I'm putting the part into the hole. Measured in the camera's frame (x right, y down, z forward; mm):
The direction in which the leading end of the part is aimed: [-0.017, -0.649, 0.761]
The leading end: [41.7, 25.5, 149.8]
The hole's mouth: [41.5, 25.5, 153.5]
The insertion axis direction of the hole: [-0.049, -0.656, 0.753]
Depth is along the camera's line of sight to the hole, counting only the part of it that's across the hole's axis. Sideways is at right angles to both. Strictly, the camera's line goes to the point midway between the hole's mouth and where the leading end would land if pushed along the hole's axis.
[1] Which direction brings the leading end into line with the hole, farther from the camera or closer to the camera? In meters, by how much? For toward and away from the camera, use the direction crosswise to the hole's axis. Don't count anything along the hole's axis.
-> farther, 0.0022 m

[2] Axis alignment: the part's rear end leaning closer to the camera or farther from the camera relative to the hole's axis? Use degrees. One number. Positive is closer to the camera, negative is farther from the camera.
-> 1

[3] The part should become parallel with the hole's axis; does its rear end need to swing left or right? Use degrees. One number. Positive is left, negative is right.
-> -1

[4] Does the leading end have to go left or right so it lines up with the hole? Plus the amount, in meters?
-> left, 0.0010 m
